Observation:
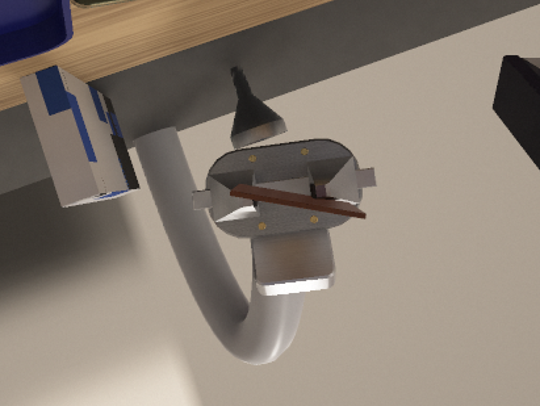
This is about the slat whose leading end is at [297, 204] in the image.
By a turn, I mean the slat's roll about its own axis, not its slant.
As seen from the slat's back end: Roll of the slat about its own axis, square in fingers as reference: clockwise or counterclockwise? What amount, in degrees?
Counterclockwise, 17 degrees
